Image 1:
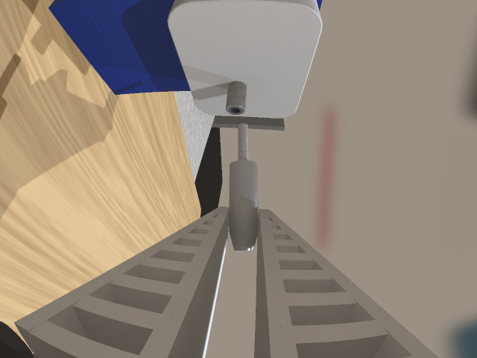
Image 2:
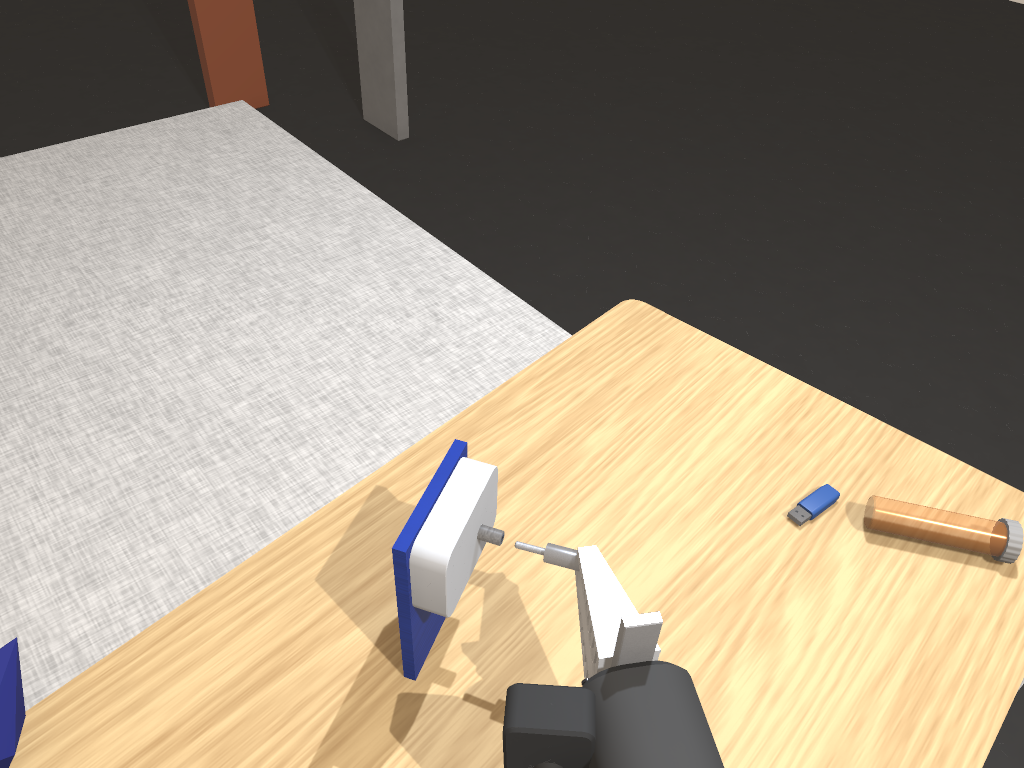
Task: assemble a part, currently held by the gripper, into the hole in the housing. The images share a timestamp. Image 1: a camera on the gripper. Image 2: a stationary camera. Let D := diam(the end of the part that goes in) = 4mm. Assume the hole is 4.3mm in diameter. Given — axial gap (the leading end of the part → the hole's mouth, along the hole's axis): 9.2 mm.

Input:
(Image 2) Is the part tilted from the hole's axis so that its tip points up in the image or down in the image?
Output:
Down
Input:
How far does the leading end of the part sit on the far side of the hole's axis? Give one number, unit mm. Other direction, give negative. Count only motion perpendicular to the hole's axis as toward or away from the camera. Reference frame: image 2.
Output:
-6
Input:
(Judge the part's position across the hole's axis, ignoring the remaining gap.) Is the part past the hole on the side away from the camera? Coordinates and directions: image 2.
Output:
No
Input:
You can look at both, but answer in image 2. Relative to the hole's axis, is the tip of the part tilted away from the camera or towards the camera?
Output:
Away
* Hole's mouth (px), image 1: (235, 110)
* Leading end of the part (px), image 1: (242, 124)
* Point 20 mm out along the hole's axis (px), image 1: (231, 151)
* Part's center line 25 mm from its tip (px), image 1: (243, 182)
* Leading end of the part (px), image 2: (515, 544)
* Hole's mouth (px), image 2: (502, 538)
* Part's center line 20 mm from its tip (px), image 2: (549, 553)
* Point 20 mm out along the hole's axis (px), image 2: (535, 548)
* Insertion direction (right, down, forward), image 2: [-0.94, -0.24, 0.23]
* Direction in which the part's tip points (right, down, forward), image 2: [-0.94, -0.19, 0.28]
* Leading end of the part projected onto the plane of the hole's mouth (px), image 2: (500, 539)
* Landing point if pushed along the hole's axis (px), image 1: (244, 105)
